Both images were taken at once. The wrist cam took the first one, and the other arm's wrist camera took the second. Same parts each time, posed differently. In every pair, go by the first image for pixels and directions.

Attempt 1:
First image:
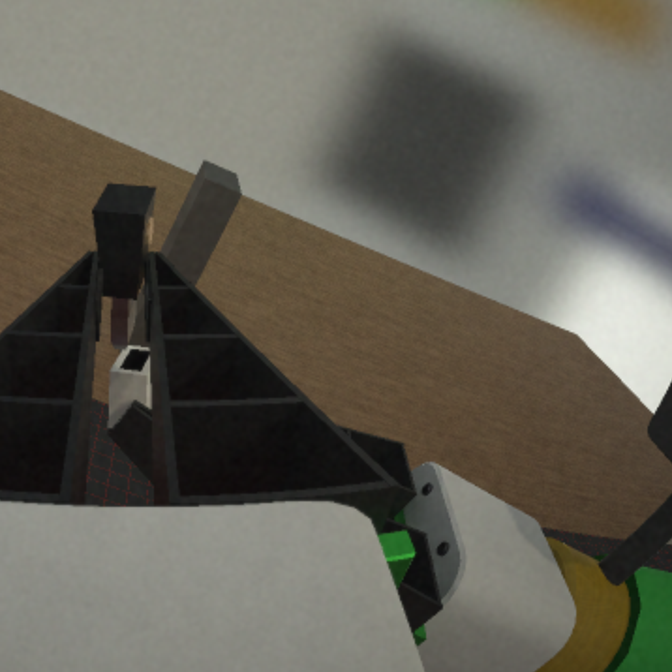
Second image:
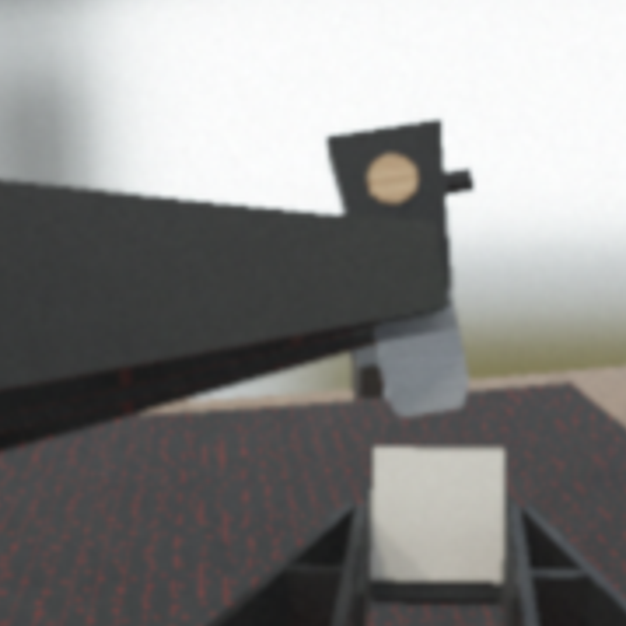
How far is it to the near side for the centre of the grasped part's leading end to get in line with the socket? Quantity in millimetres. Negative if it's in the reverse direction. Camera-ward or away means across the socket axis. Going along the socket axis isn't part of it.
-0.6
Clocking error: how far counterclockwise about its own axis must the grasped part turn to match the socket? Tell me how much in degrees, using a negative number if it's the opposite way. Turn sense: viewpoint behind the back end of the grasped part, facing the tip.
-3
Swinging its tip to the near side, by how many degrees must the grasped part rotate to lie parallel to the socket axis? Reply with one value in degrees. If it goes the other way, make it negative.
11
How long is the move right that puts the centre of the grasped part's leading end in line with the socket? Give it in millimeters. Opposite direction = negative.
4.0
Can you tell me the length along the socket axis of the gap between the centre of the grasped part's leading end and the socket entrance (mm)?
6.8 mm

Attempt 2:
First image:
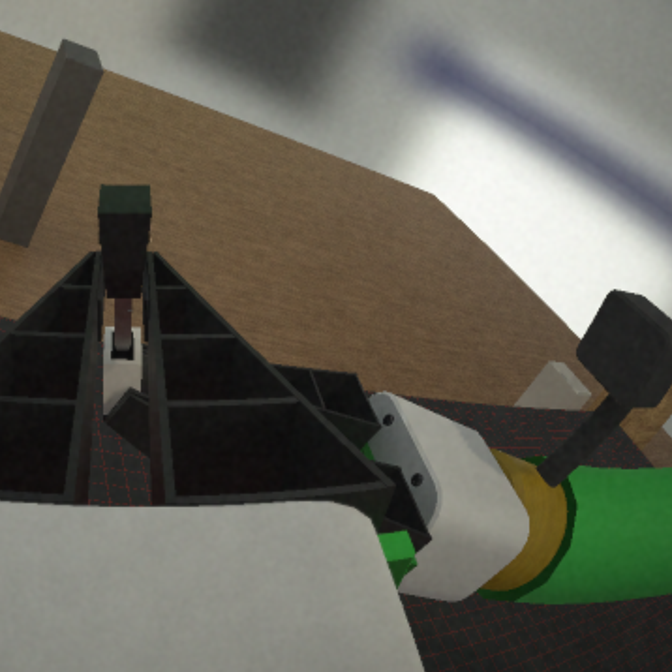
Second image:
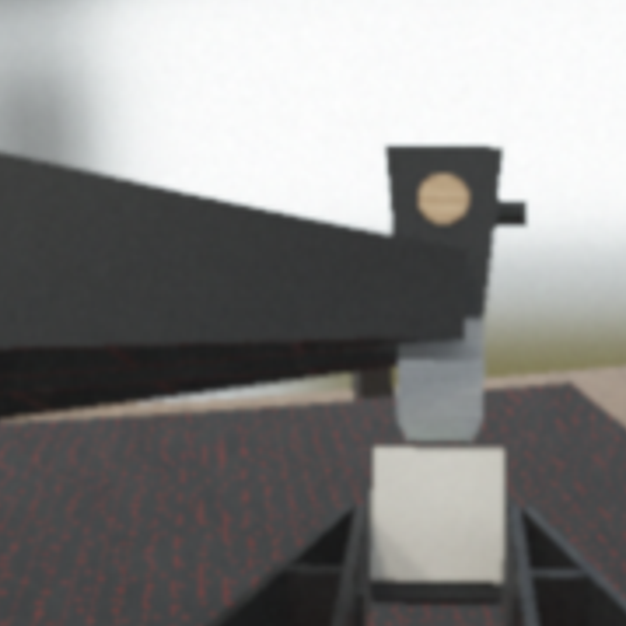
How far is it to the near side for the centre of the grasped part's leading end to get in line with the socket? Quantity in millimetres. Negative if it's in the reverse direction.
0.0
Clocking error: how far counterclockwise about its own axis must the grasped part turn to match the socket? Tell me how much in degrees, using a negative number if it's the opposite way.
0
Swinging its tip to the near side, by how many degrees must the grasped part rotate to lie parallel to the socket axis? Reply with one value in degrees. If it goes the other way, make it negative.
0
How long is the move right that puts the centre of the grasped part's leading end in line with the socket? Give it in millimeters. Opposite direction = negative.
0.0
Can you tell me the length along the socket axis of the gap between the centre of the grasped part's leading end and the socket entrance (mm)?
1.8 mm

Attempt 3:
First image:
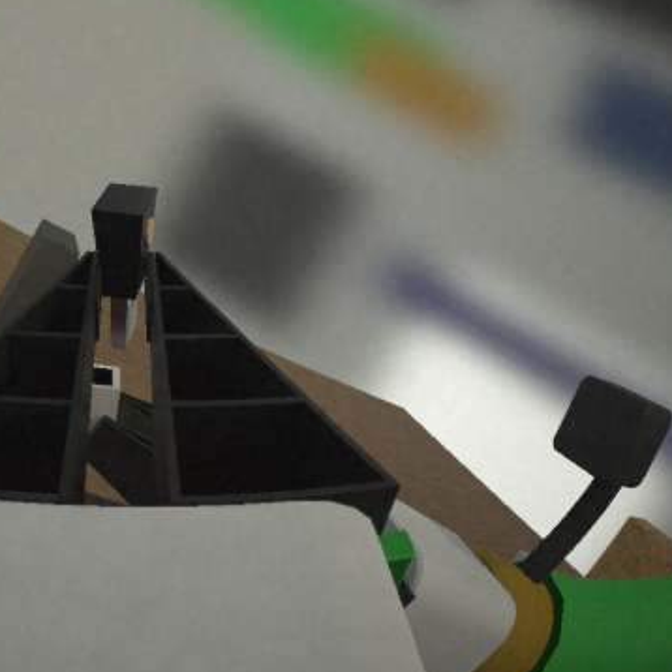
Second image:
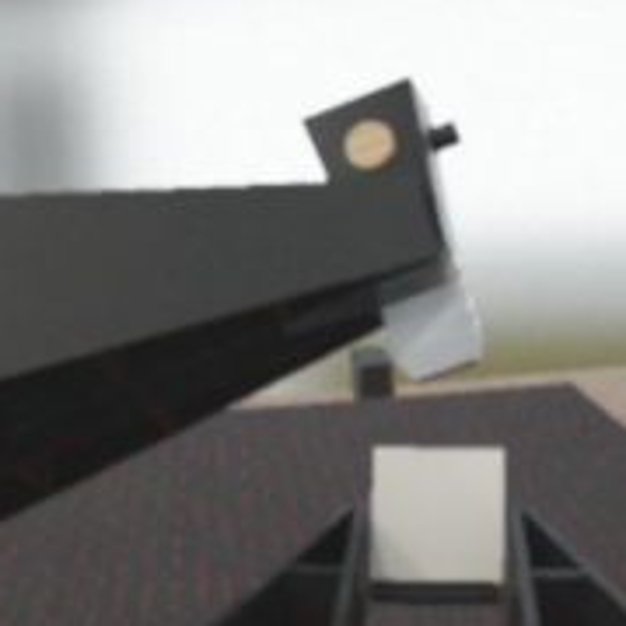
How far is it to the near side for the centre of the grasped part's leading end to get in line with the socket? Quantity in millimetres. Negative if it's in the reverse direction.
1.2
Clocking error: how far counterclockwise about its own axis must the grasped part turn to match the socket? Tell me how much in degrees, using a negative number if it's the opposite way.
13
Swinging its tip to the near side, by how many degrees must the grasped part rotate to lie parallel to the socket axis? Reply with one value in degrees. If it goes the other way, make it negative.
18
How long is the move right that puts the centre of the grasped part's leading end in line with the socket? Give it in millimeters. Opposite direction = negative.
-5.3
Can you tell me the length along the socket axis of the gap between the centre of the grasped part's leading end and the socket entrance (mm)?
12.1 mm

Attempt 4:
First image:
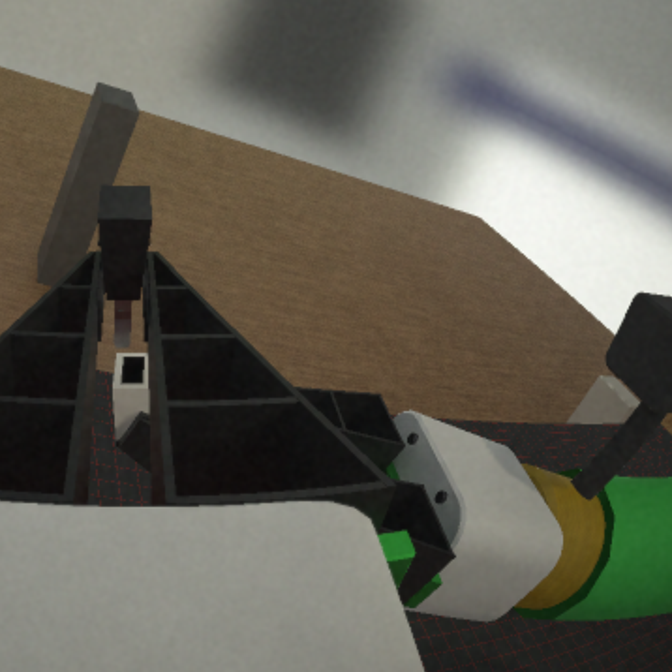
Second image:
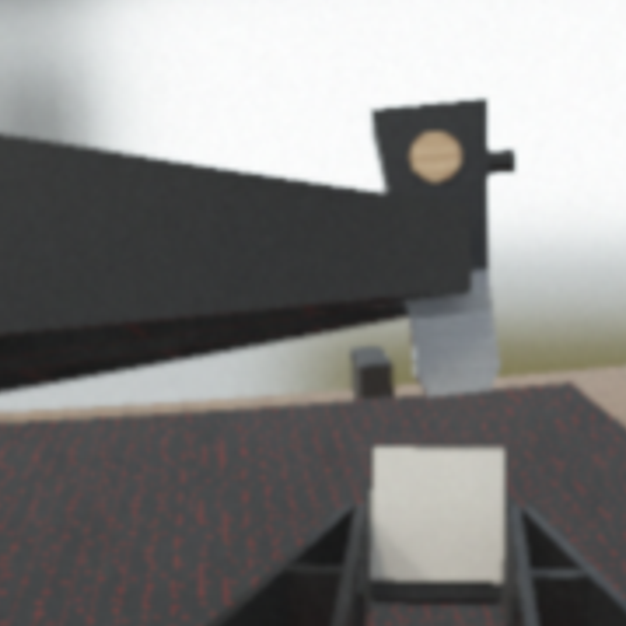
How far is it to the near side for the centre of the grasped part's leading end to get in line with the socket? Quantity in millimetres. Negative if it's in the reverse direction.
3.3
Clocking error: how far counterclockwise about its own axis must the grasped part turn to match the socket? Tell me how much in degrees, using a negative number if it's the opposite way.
-3
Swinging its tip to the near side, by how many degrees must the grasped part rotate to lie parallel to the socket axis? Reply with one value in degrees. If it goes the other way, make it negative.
8
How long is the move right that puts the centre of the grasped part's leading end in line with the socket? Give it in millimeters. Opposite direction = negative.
2.7
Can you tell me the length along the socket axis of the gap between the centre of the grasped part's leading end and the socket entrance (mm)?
10.0 mm

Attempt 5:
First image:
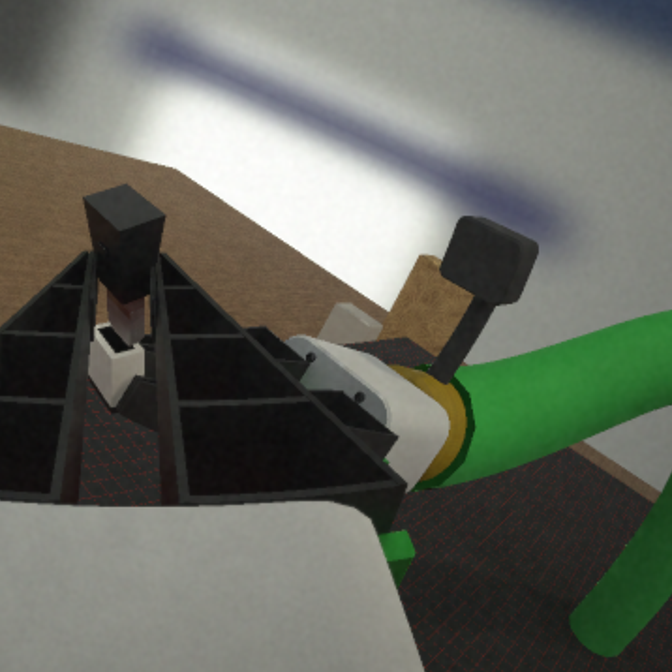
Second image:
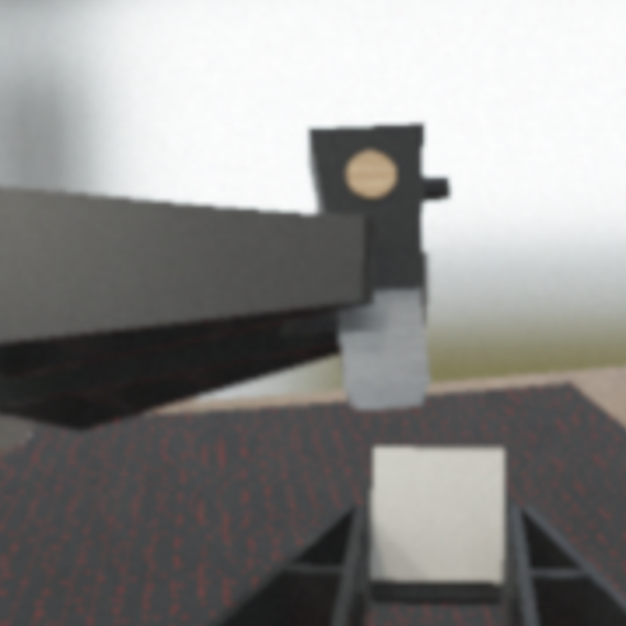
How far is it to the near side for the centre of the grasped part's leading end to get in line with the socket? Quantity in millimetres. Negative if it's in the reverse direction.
-7.6
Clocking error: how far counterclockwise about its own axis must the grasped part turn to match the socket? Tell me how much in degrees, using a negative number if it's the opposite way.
-7
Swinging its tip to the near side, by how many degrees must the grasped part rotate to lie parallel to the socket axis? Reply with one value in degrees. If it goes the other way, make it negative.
8
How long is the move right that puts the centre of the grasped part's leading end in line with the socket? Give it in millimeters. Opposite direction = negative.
-3.2
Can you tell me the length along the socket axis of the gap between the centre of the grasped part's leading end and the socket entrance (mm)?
6.6 mm

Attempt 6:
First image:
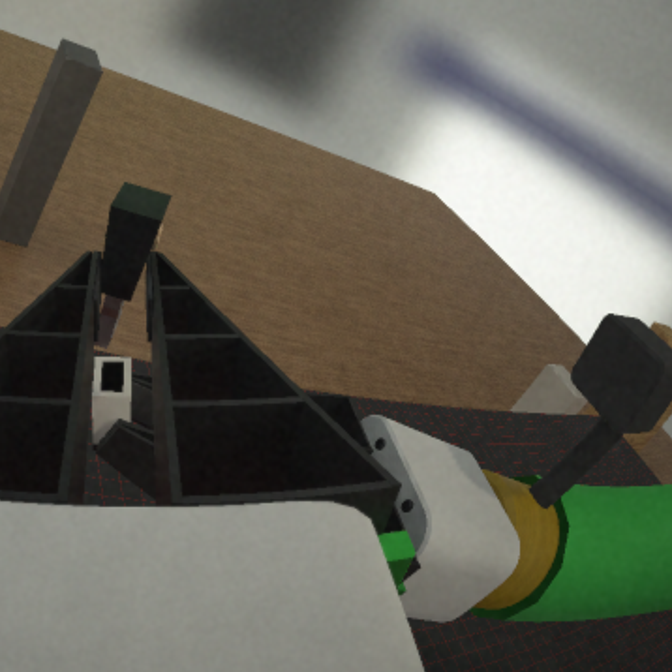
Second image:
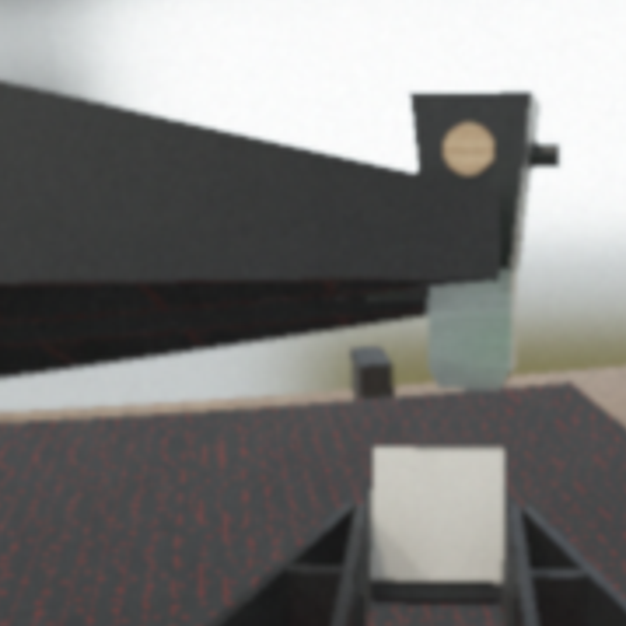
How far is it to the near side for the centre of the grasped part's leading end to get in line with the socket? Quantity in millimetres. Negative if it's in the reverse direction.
5.0
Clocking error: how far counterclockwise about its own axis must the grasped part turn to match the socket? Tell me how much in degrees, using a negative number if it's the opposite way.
11
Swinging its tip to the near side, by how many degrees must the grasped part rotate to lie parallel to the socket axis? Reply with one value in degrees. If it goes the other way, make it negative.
0
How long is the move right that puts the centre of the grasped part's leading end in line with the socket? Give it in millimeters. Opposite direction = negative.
2.5
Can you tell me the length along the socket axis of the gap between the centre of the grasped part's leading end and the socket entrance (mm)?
10.8 mm
